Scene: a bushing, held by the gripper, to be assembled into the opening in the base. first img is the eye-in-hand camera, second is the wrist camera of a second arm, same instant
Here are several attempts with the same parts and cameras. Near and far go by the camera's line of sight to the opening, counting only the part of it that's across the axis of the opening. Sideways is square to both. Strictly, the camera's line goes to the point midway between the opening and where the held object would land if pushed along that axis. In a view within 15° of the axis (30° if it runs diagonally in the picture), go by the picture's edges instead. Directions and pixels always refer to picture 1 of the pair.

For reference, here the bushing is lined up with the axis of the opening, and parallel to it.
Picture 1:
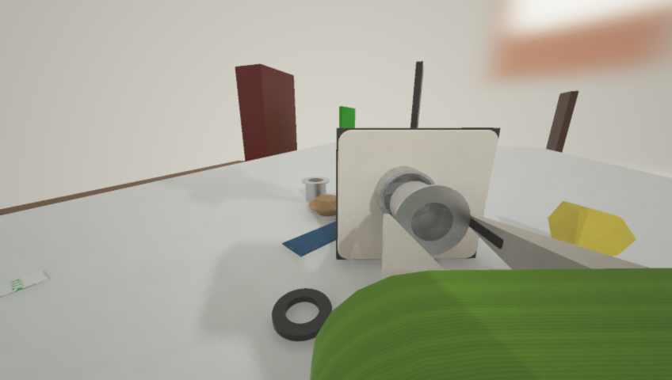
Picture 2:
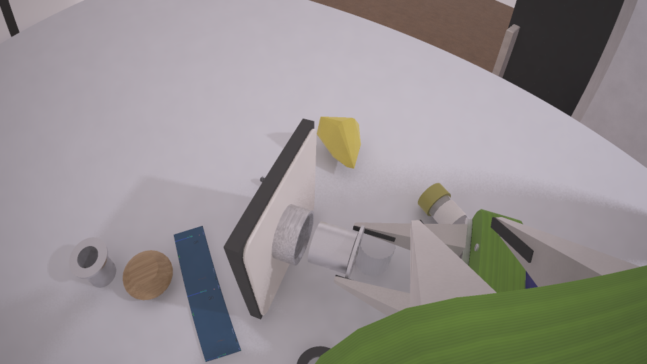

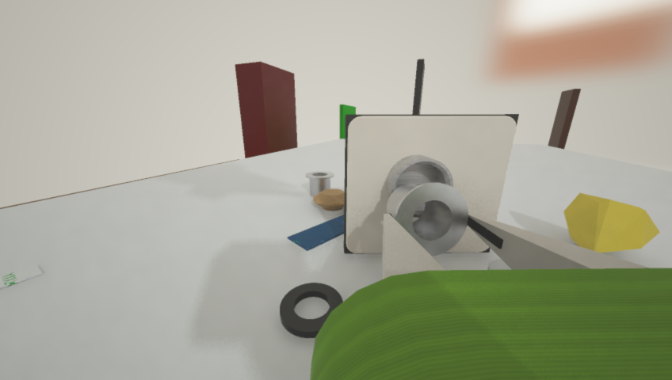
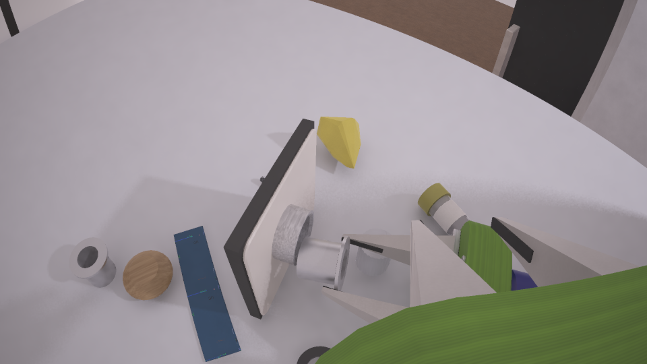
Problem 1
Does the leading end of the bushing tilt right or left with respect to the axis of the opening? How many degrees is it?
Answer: left, 5°

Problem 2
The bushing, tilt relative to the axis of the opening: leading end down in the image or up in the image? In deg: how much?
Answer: down, 6°

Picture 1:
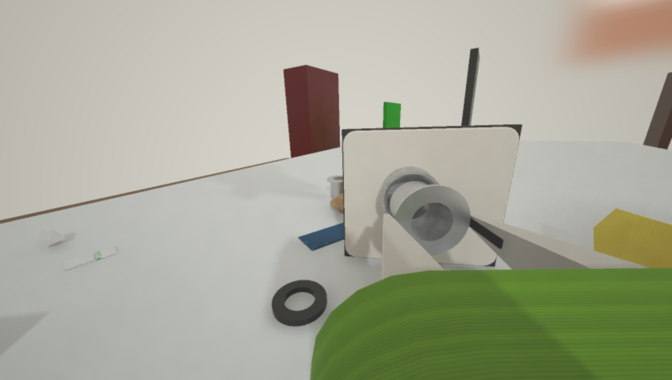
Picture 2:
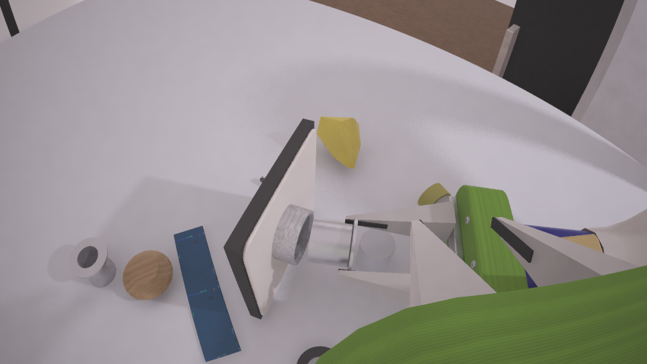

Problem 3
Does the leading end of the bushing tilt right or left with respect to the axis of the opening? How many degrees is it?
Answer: left, 10°

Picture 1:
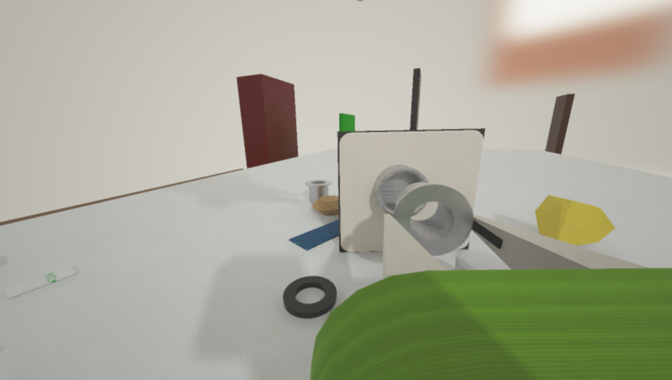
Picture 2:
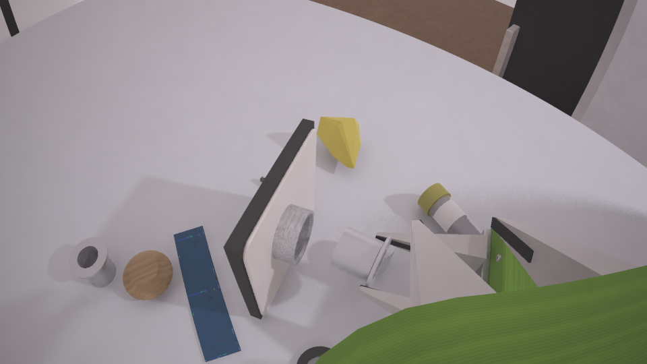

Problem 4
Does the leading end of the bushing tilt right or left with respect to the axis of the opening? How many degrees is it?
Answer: right, 9°

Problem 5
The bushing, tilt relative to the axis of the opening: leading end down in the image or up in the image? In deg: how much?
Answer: down, 1°

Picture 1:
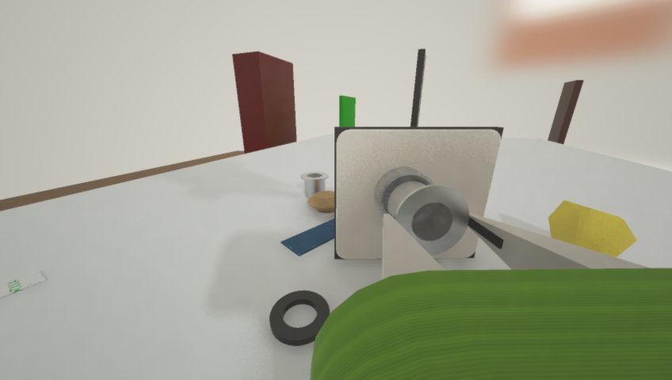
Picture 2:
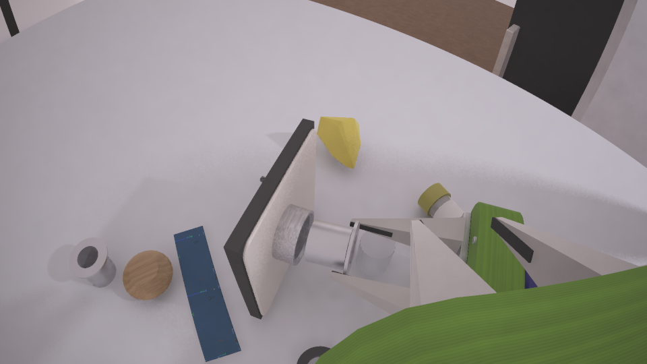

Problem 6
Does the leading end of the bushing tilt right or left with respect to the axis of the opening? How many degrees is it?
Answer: left, 3°

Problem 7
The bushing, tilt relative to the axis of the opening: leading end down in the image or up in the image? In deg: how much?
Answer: down, 3°

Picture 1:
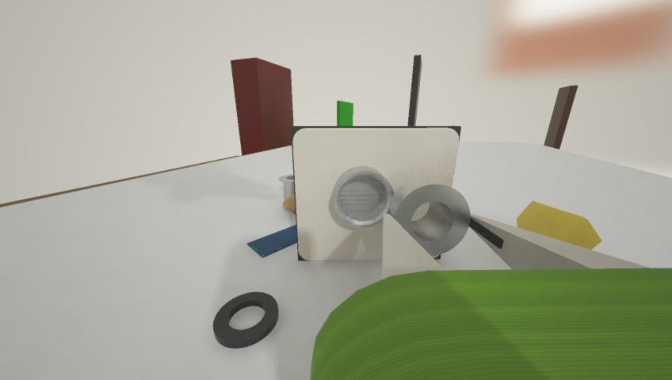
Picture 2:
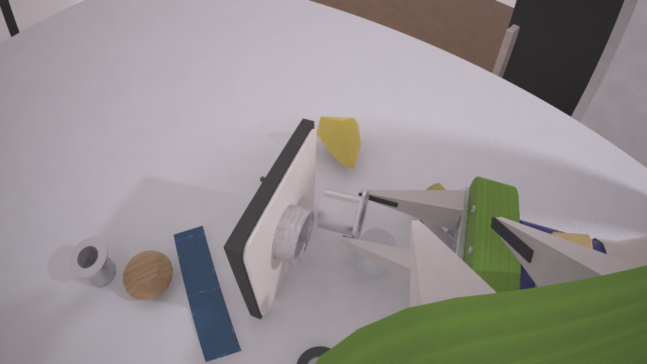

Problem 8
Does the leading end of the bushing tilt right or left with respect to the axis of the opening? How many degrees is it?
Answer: 0°

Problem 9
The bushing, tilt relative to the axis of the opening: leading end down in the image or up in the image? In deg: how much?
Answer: down, 5°
